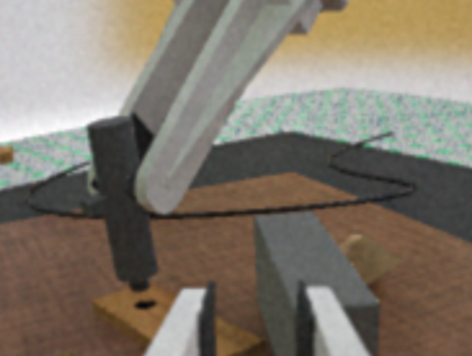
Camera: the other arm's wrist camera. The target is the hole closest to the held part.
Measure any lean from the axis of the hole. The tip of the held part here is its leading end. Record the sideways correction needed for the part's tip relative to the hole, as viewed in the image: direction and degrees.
Left, 4°
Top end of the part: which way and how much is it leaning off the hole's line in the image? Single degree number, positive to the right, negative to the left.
-4°
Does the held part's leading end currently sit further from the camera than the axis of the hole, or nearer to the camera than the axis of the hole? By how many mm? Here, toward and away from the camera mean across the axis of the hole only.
Can't tell exactly from this view: somewhere between 13.0 mm nearer and 4.0 mm nearer. A closer look or another angle would help.
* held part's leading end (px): (140,288)
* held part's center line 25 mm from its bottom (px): (126,219)
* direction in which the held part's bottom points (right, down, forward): [0.12, 0.91, 0.39]
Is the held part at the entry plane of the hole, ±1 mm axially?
no
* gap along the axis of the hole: 8.6 mm
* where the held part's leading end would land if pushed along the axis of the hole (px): (143,311)
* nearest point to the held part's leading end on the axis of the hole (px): (142,281)
